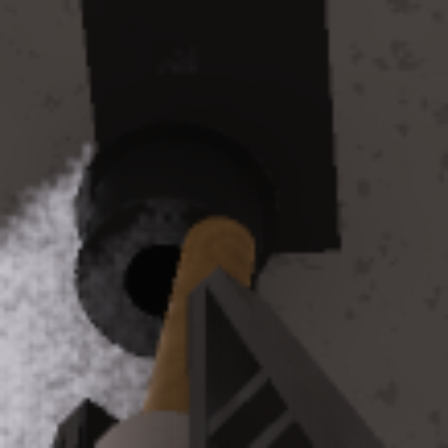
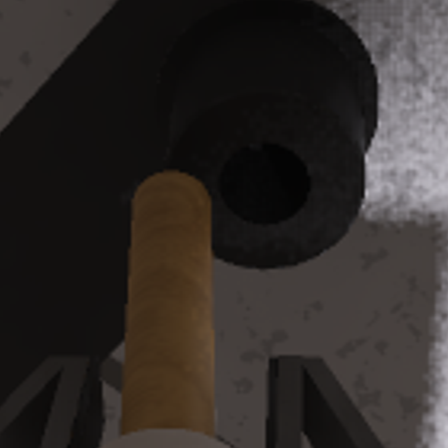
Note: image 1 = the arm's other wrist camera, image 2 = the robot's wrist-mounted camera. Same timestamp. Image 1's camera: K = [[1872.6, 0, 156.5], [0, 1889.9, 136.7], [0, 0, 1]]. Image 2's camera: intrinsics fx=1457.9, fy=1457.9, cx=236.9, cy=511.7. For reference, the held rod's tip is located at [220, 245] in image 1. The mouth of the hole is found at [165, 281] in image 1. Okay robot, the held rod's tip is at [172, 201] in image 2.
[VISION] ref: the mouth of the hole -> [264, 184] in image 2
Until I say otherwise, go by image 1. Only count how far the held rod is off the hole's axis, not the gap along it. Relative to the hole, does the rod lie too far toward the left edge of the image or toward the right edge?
It lies too far toward the right edge.
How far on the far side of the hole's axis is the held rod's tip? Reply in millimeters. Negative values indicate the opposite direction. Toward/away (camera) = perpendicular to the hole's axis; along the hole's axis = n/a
-7.2
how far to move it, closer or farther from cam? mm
farther, 7.2 mm
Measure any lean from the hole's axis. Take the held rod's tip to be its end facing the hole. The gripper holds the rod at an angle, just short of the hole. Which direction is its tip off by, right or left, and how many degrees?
Right, 2 degrees
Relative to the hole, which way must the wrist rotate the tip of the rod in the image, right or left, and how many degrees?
Left, 2 degrees
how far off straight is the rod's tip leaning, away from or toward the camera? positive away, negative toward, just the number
-2°
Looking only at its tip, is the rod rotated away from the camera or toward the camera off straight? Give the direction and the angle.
Toward the camera, 2°
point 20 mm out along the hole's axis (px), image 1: [149, 371]
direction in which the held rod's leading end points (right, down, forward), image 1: [0.13, -0.40, 0.91]
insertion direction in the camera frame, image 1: [0.08, -0.38, 0.92]
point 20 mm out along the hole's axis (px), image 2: [260, 295]
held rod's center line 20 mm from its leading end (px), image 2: [169, 319]
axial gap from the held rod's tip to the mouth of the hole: 4.0 mm
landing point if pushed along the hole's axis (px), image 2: [174, 181]
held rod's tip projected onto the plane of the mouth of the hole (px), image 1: [222, 229]
